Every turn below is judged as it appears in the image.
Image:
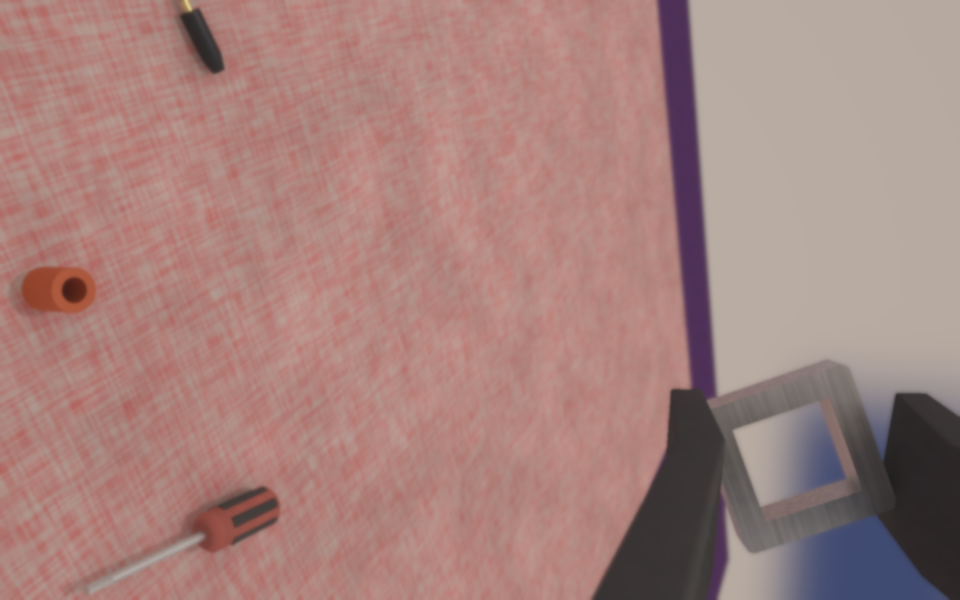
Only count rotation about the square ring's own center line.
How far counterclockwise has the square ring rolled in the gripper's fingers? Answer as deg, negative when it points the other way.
21
